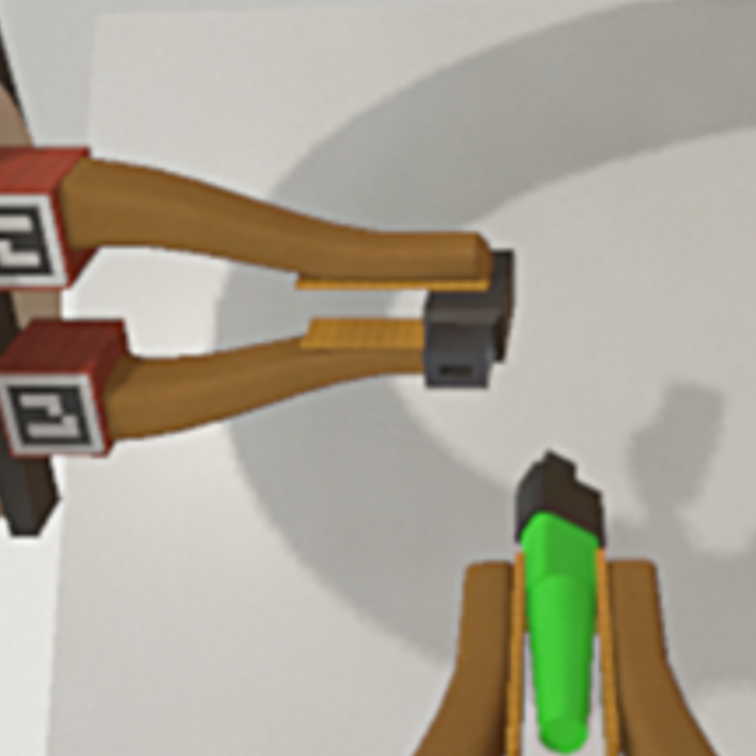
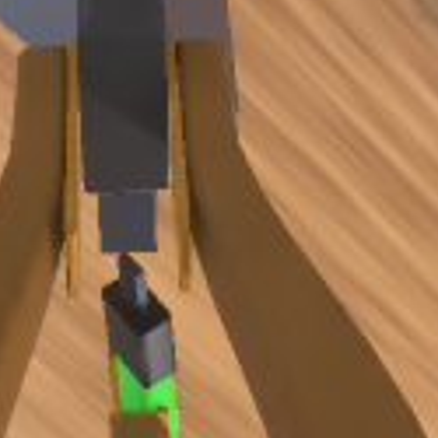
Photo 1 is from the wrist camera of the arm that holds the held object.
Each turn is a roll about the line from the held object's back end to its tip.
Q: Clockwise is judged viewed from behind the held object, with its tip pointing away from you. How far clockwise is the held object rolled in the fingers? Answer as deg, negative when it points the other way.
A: +32.0

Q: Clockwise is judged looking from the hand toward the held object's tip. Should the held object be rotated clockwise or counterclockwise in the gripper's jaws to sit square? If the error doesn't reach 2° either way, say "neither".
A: Counterclockwise

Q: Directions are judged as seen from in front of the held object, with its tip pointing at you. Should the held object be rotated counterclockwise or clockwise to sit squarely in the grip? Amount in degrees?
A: Clockwise, 32.0°

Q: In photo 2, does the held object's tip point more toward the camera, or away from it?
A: Toward

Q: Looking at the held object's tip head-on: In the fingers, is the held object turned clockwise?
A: No
